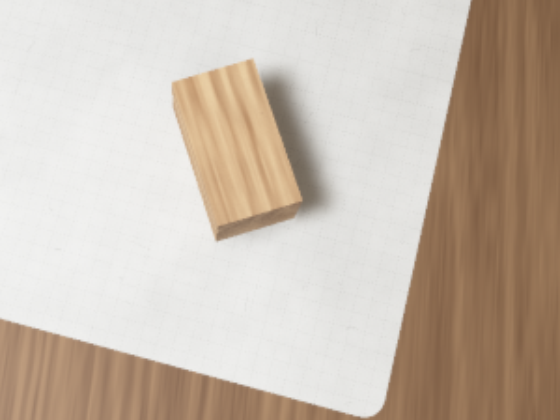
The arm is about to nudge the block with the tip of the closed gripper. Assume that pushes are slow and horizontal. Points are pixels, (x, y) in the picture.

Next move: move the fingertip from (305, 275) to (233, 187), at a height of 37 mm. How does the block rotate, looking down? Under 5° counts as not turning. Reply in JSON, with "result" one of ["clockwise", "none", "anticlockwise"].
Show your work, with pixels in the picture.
In the picture, it goes mostly up.
The center of mass is at (234, 151). Projected to the push's height, it's at (235, 143).
The push's line passes left of the center of mass.
Pushing up, left of the center of mass, turns it clockwise.
Answer: {"result": "clockwise"}
